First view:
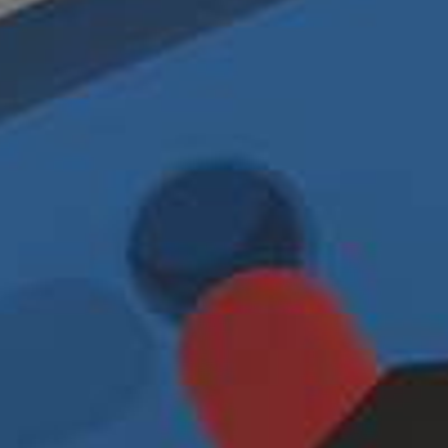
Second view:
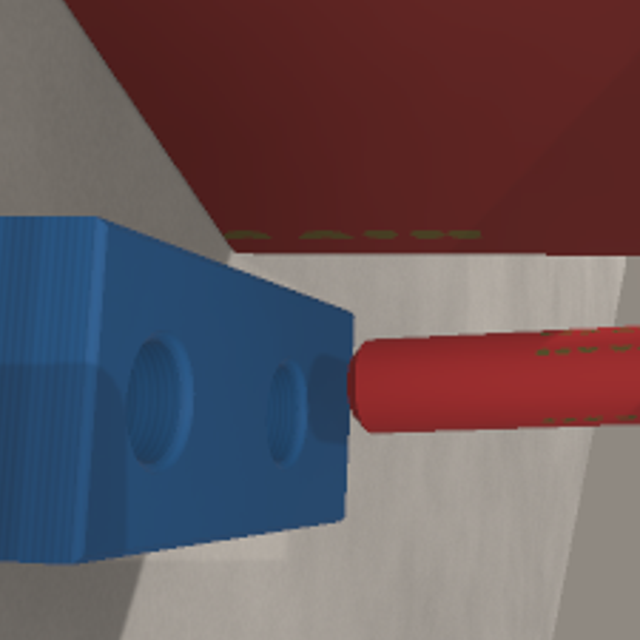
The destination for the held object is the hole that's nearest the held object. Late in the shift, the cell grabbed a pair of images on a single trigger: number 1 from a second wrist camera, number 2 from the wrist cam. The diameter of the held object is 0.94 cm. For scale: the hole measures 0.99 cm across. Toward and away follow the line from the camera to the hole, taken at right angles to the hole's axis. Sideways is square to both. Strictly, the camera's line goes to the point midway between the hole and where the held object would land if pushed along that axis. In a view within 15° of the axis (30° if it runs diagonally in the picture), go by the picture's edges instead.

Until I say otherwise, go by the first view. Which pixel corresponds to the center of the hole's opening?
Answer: [216, 255]
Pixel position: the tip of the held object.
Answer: [257, 341]
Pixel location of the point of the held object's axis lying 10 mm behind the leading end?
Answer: [299, 413]
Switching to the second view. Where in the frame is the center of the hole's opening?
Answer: [288, 414]
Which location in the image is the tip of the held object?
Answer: [358, 387]
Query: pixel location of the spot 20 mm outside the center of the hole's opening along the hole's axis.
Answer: [481, 419]
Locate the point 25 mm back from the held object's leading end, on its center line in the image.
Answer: [606, 376]
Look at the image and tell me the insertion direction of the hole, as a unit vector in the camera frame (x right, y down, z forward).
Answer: [-0.98, -0.01, 0.18]
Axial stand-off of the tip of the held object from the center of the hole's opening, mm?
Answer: 7.4 mm
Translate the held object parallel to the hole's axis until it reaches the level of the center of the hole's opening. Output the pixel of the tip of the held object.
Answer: [289, 385]
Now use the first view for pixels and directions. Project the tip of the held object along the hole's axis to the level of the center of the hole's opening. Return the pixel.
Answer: [237, 299]
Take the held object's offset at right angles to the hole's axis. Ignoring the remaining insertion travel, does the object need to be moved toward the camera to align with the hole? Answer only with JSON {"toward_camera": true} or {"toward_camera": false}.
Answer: {"toward_camera": true}
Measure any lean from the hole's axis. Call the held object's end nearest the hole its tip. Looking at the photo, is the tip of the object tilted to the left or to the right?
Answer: To the left.
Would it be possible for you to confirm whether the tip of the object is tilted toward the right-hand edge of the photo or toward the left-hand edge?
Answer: It is tilted toward the left-hand edge.
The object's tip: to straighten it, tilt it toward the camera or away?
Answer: Away, by 4°.
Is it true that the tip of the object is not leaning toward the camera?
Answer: No
